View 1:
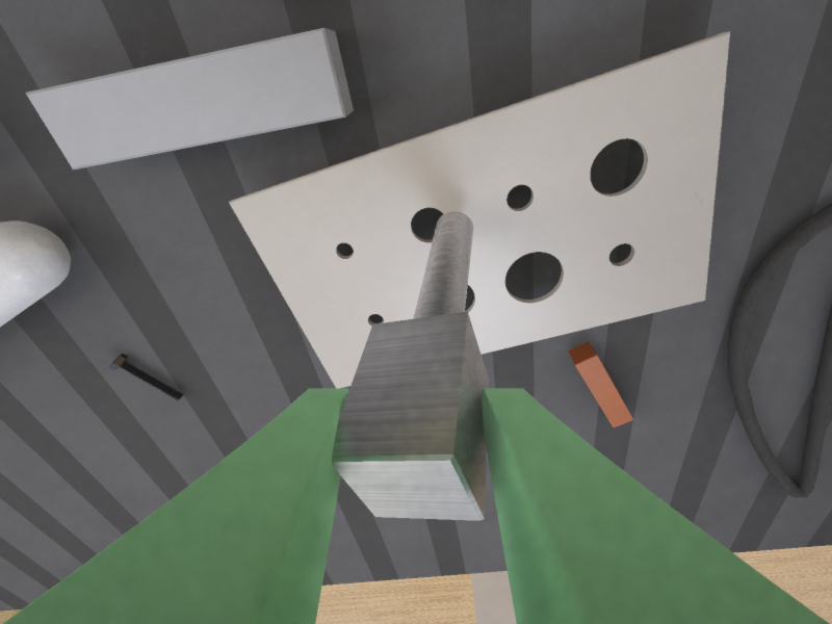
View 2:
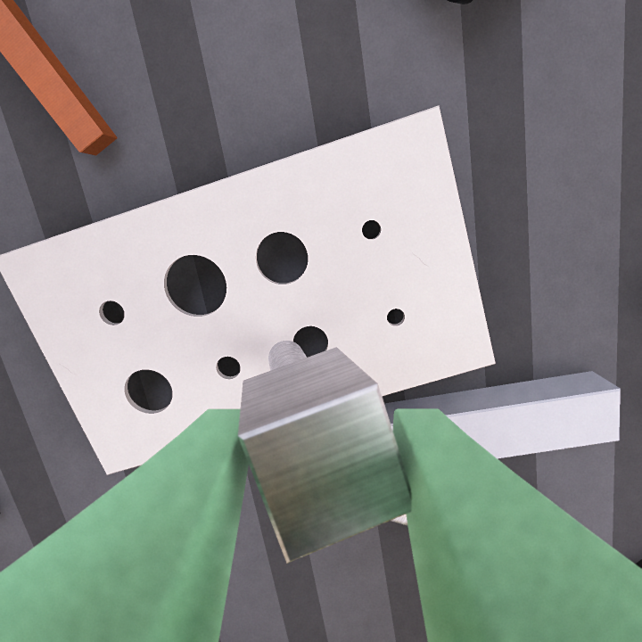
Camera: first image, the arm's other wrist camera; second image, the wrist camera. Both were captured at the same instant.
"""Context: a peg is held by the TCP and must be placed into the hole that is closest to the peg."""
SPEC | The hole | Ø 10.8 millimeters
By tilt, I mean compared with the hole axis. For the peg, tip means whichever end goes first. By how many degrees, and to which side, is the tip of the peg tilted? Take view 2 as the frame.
8° to the left

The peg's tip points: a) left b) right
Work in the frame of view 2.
a

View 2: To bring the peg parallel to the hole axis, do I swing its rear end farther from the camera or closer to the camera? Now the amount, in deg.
Farther, 10°

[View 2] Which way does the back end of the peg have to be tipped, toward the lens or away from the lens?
Away from the lens

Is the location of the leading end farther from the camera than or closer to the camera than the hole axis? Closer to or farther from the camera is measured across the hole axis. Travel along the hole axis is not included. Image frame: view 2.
Farther

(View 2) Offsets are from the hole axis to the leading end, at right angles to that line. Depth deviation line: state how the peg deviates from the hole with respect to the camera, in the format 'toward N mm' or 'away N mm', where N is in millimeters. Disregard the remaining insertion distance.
away 3 mm
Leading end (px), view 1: [454, 228]
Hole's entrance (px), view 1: [429, 225]
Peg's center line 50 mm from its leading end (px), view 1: [430, 366]
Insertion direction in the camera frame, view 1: [0.00, -0.54, 0.84]
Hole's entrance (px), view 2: [310, 343]
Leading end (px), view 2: [286, 357]
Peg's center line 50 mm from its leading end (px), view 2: [308, 414]
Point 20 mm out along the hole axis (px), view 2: [308, 367]
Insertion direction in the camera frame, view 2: [0.00, -0.27, 0.96]
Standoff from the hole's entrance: 0.8 cm
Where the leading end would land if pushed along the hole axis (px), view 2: [288, 349]
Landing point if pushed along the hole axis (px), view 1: [452, 218]

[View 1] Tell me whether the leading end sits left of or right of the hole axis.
Right
